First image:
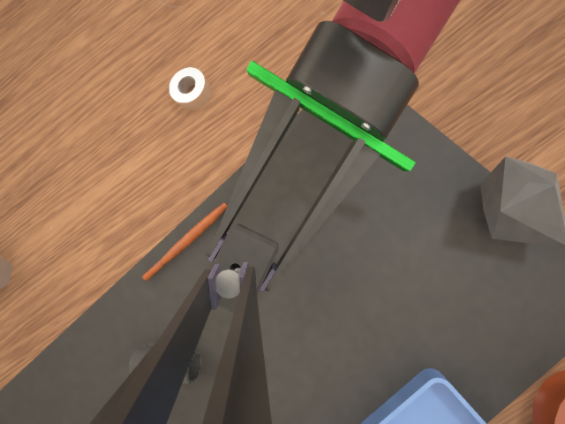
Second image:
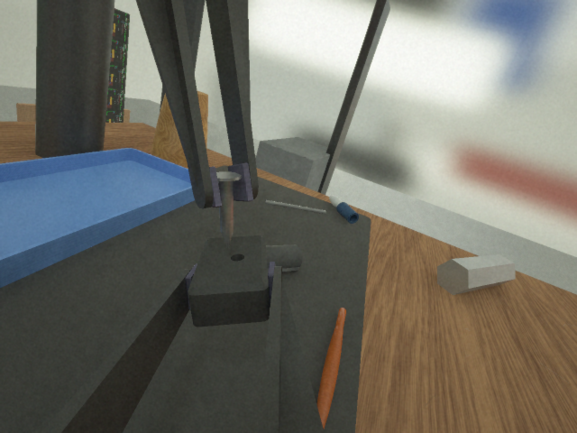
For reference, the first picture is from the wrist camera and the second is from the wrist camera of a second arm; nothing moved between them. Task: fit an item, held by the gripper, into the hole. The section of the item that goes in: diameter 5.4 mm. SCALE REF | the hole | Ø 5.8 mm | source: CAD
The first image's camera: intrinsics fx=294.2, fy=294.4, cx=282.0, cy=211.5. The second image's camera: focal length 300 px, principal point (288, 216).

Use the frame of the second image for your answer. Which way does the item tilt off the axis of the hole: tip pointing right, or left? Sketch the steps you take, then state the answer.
Tip at (227, 247)
20 mm back along its center line: (226, 200)
If it were straight, that would be at (222, 201)
The difference has a component of 3.5 px right
At about 2.68 px/mm, that's 3.5 / 2.68 = 1.3 mm
Its back end leans asin(1.3 / 20) = 4° that way, so its tip points left
=> Left
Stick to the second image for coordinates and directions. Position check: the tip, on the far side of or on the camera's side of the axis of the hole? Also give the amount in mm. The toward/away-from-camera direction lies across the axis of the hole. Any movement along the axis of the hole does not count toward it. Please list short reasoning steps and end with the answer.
The second image: tip at (227, 247), hole at (237, 257)
The first image: tip at (241, 270), hole at (235, 268)
Let g be the gap along the axis, d the offset away from the second image's camera, and s the offset to the right in the second image
s ≈ -3.6 mm
In the second image it looks 4.3 mm out along the axis: 0.87 g + 0.49 d + 0.01 s = 4.3
In the first image it looks -1.1 mm out along the axis: 0.22 g + 0.94 d + 0.27 s = -1.1
Solving: g = 5.8 mm, d = -1.5 mm
=> Camera's side, 1.5 mm
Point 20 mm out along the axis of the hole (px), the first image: (229, 276)
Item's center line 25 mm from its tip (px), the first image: (230, 281)
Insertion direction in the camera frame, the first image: [-0.03, 0.01, 1.00]
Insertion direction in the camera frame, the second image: [0.02, 0.93, 0.37]
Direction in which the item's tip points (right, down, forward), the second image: [-0.04, 0.94, 0.34]
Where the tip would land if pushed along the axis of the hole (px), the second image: (228, 260)
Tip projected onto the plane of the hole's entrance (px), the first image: (242, 268)
